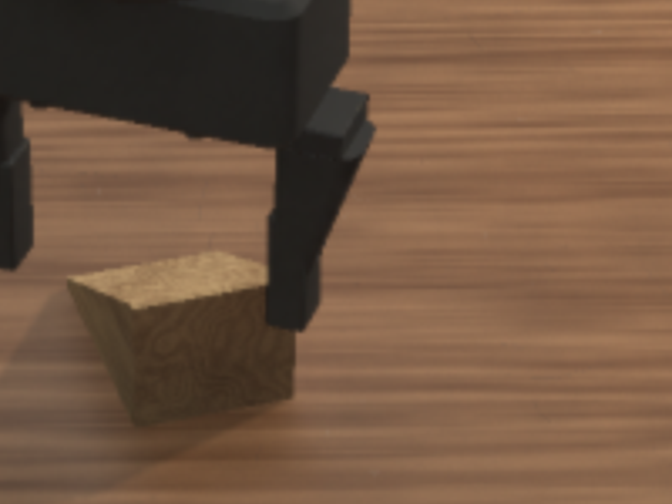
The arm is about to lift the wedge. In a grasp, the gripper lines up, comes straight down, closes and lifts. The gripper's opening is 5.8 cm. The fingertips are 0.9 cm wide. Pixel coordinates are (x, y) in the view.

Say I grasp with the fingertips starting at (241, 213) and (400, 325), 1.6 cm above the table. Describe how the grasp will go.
The fingers miss it, and close on air.
